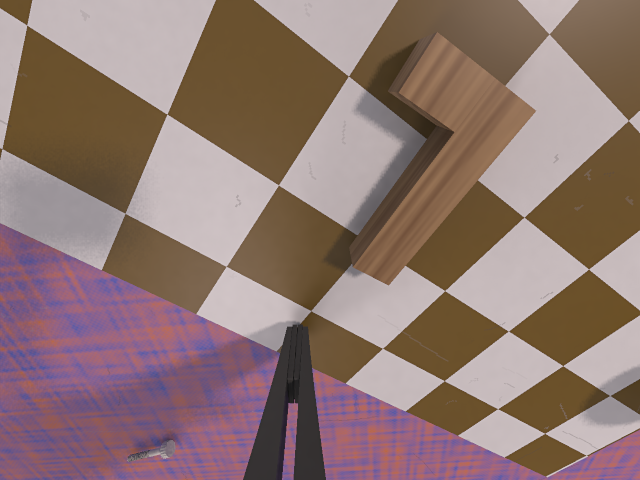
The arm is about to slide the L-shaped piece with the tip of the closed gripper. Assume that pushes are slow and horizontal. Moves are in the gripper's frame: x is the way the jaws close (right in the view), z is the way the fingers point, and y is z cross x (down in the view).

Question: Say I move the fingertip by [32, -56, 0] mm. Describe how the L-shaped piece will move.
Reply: It slides along with almost no turn.

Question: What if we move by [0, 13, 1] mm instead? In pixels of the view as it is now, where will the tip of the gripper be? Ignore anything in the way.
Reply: [299, 352]

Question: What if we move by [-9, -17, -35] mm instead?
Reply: [266, 371]

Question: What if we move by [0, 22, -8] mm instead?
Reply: [298, 379]

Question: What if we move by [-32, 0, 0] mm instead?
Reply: [234, 336]
